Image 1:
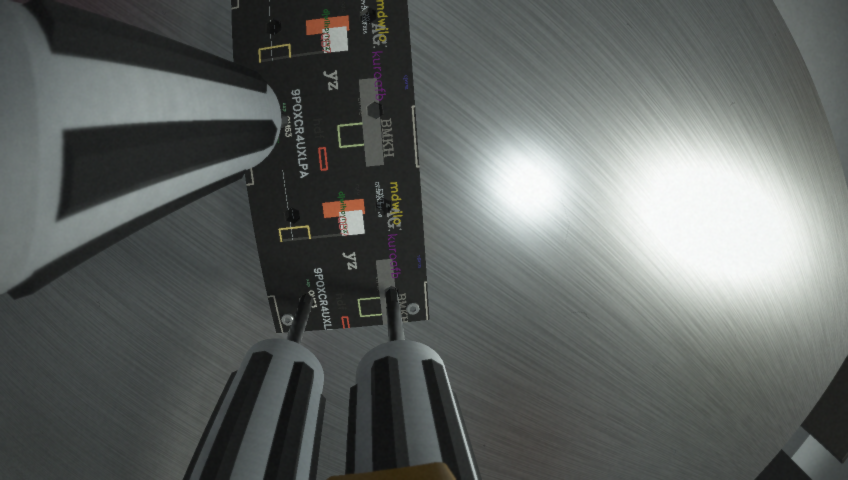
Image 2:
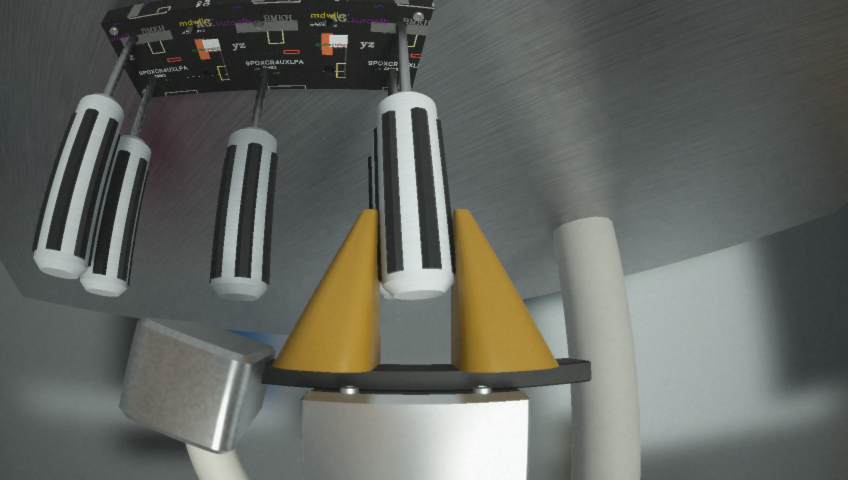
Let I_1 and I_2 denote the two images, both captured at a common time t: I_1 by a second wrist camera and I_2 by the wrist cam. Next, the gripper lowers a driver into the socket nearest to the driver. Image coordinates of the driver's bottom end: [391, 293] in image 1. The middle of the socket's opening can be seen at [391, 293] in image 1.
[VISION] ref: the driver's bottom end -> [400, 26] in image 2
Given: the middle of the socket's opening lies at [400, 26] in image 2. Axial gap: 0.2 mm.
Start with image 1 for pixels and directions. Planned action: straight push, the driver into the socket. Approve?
Not yet. Twist the driver 10.1° clockwise, as seen from its tail end. Then guide it straight in.
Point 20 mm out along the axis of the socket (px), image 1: [394, 323]
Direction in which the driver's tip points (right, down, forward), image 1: [-0.10, -0.28, 0.96]
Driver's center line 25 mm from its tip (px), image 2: [403, 68]
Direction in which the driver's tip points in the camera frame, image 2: [-0.06, -0.94, 0.33]
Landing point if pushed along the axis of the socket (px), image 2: [400, 26]
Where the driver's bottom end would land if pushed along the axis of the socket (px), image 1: [391, 293]
